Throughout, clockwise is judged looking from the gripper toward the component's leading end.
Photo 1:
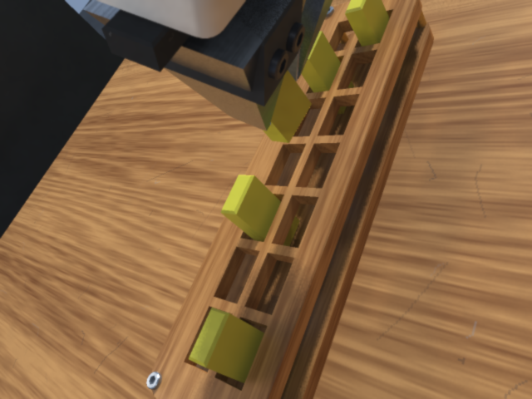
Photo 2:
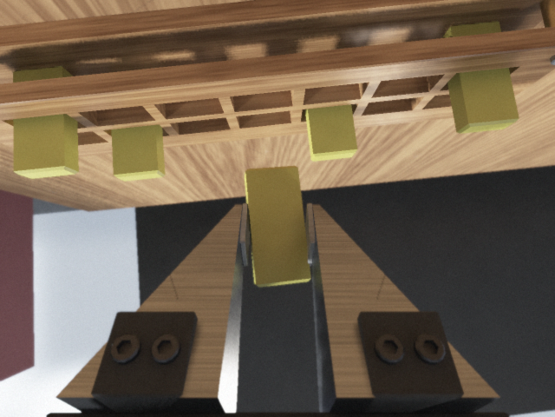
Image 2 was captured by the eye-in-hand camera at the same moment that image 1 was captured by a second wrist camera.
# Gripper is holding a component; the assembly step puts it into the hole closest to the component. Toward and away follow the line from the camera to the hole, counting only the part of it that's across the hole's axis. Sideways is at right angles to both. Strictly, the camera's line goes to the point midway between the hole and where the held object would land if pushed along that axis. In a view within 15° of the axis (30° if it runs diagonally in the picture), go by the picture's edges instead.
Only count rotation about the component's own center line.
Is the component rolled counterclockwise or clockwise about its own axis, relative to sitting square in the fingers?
Clockwise
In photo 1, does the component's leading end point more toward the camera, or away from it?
Away
